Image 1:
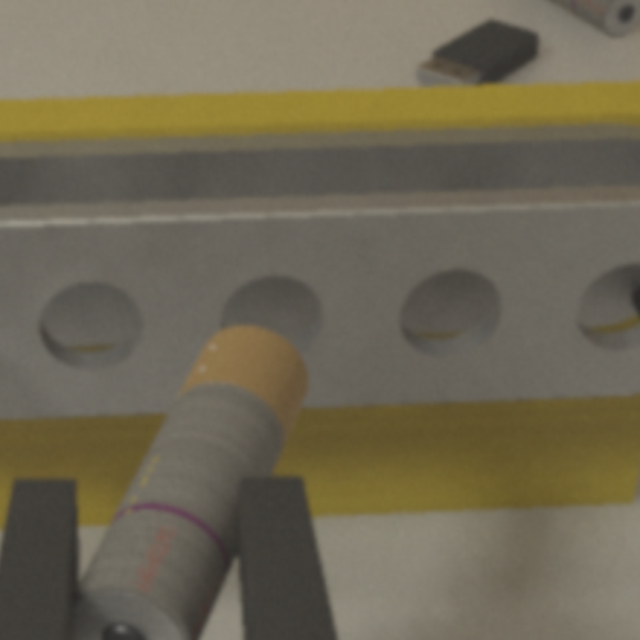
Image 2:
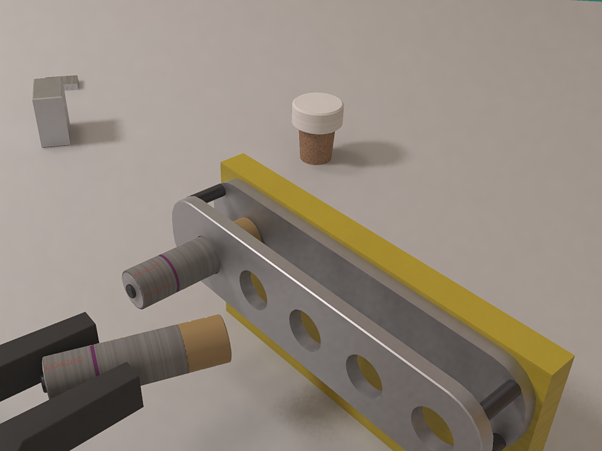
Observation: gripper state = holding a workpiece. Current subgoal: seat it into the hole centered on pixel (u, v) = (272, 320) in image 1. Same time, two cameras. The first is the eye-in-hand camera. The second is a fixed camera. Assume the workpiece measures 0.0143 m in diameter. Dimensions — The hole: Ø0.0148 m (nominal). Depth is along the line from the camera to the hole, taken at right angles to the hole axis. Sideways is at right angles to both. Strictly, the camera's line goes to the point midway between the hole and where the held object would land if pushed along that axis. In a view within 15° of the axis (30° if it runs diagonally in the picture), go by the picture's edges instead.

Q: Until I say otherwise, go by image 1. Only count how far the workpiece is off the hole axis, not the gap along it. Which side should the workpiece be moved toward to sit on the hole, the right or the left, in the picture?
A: right

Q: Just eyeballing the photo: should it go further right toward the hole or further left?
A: It should go further right.

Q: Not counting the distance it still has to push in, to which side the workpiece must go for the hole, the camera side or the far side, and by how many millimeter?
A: To the far side, 10.1 mm.

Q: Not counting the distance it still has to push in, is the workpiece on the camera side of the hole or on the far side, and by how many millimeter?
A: On the camera side, 10.1 mm.

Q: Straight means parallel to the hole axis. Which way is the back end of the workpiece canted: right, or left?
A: It's canted left.

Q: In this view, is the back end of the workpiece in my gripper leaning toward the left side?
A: Yes

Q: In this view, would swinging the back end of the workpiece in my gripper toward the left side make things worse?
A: Yes
